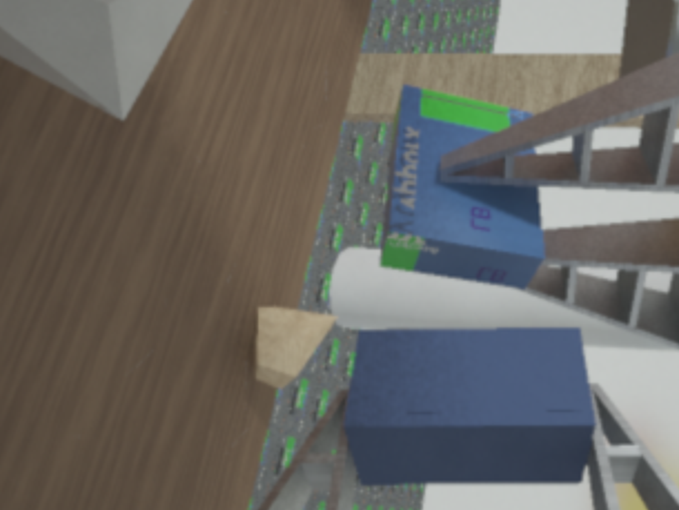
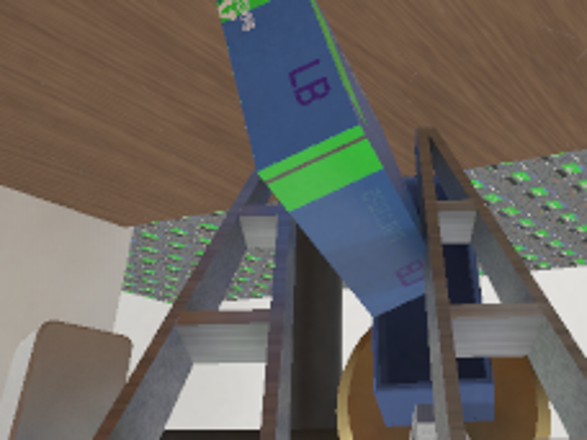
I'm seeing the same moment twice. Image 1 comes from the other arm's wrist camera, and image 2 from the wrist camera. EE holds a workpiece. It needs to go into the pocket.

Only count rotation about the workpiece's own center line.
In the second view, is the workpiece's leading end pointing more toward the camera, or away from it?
Away

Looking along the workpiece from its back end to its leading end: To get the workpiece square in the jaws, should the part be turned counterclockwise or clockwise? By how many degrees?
17° clockwise

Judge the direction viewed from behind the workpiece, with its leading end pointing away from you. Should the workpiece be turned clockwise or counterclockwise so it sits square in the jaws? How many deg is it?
17° clockwise

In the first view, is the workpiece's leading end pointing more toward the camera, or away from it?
Toward

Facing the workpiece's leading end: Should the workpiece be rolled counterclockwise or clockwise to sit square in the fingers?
Counterclockwise

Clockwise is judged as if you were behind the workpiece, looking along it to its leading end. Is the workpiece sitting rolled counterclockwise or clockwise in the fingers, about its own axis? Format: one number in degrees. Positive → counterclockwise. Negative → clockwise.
17
